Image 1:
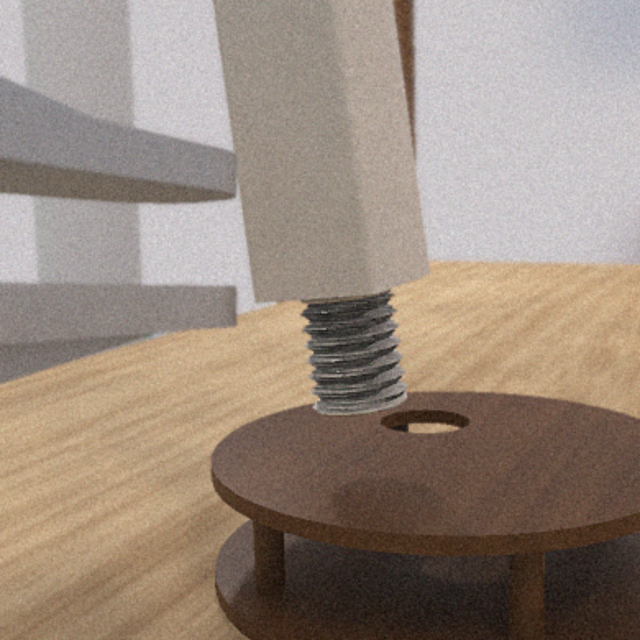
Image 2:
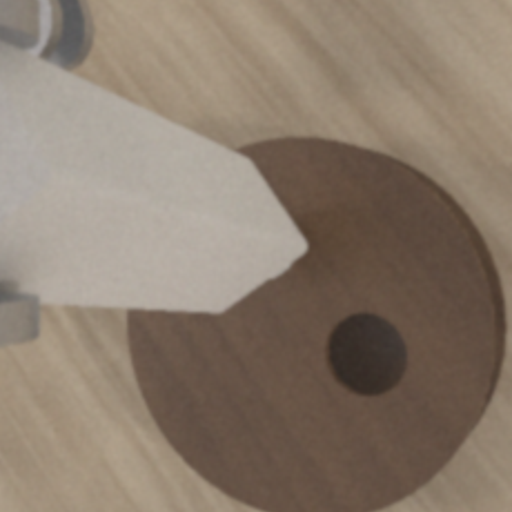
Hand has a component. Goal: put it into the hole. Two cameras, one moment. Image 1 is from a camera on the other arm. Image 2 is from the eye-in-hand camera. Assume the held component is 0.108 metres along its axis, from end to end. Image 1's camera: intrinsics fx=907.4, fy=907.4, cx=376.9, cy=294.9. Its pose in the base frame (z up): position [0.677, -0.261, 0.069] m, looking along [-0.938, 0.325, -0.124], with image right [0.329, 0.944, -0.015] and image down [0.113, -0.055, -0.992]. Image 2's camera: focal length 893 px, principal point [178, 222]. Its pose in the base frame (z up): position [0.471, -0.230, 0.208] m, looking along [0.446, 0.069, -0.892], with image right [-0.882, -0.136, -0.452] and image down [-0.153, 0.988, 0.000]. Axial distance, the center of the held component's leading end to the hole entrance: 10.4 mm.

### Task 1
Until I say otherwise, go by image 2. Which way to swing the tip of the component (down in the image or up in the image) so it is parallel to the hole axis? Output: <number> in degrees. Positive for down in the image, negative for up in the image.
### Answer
-4.6
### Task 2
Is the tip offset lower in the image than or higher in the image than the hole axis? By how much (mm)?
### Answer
higher, 27.7 mm
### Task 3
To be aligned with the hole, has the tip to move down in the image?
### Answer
yes
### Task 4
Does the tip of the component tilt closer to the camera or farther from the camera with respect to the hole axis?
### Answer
farther
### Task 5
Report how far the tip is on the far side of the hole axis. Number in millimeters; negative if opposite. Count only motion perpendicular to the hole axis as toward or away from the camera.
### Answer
12.2
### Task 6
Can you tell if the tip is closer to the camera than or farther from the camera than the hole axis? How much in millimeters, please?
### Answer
farther, 12.2 mm
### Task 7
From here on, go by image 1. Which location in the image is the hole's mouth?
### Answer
[424, 420]
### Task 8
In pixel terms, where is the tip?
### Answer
[361, 404]
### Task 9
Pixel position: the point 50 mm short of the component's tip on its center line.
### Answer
[318, 97]
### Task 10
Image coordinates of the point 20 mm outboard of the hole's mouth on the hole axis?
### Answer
[424, 320]
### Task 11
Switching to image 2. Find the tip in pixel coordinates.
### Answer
[262, 243]
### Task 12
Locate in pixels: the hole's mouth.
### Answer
[365, 354]
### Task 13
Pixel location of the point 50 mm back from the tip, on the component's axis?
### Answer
[166, 218]
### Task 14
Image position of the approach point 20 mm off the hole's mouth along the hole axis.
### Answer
[337, 368]
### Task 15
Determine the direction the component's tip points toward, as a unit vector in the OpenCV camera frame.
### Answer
[0.39, 0.10, 0.92]
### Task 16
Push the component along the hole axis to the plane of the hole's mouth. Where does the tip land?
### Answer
[279, 242]
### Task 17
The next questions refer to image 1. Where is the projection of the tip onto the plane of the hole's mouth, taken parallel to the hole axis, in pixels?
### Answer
[362, 465]
